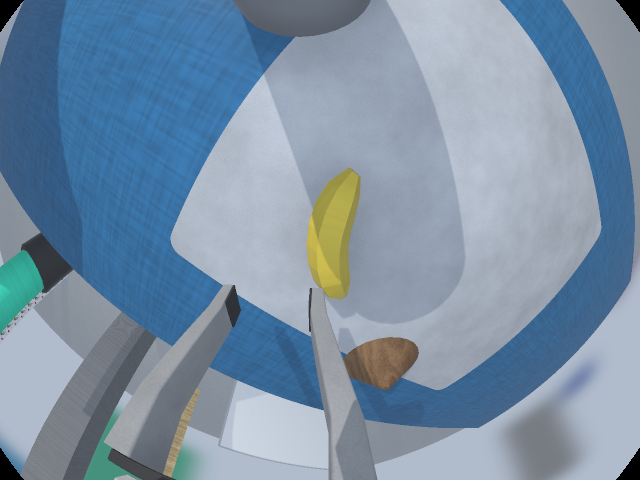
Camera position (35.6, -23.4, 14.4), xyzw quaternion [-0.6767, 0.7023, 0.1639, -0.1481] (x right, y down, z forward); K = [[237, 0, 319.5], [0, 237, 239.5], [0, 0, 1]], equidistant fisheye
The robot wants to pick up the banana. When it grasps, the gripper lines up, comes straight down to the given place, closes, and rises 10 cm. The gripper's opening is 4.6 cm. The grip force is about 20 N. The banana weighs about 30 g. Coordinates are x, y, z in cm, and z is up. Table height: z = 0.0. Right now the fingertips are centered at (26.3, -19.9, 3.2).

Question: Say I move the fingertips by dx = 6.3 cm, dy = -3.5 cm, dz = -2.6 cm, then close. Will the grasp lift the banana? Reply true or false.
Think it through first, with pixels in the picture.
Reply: Open fingertips: (287, 186) and (365, 186)
Their height above the table: 0.7 cm
Way in: clear.
The fingers overlap it by 1.5 cm from their tips.
Width at the pads: 2.4 cm
Once gripped, the pads press on it about 15° from head-on.
Weight: about 30 g
Center of mass: (332, 244), 3.4 cm horizontally from the middle of where it's gripped
The pads can hold that.
Answer: true
